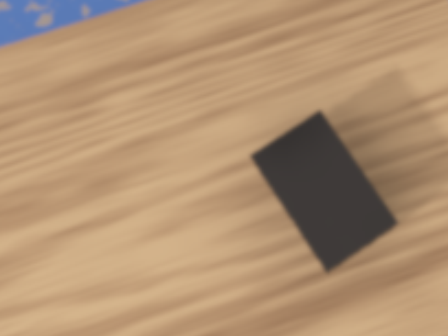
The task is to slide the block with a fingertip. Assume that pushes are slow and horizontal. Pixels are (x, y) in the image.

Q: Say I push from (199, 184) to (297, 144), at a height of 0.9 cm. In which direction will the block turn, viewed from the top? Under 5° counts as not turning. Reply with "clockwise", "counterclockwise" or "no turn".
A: clockwise
